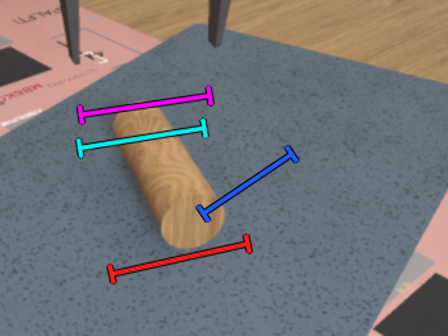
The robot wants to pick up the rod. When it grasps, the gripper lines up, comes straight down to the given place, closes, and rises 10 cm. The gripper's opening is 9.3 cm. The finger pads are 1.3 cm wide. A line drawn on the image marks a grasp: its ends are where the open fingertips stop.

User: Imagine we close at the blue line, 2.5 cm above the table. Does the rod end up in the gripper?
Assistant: No.
